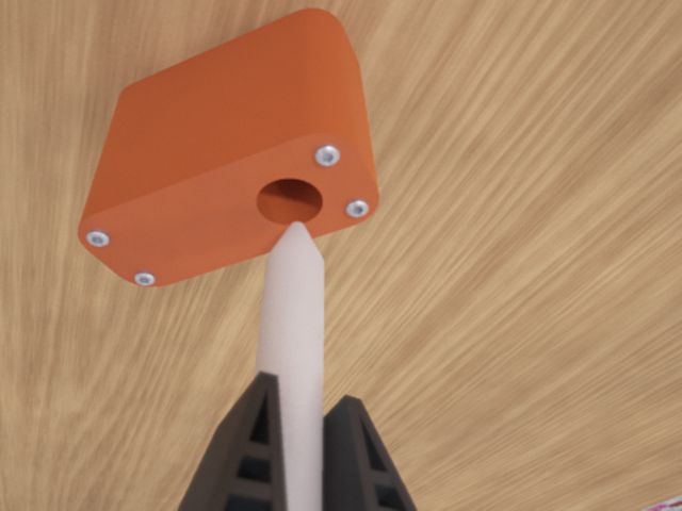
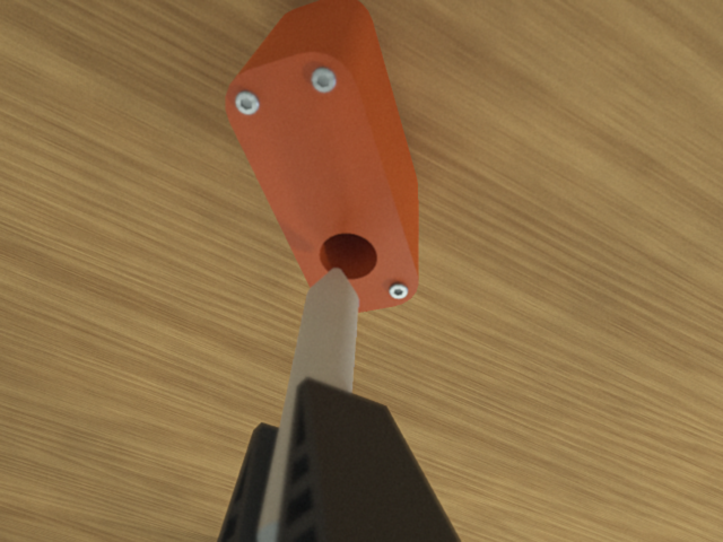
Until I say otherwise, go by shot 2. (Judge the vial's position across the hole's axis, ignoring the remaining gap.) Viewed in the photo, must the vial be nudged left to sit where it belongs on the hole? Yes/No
No
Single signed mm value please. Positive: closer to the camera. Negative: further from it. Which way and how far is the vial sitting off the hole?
-2
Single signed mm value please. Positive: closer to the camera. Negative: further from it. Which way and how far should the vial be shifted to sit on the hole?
2
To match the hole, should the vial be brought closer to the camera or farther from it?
Closer
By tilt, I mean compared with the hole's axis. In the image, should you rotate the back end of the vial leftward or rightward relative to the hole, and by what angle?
Leftward, 1.6°
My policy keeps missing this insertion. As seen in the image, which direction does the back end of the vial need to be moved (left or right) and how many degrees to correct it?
Left, 1.6 degrees
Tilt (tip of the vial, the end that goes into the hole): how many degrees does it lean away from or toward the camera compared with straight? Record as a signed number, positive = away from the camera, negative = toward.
3.2°
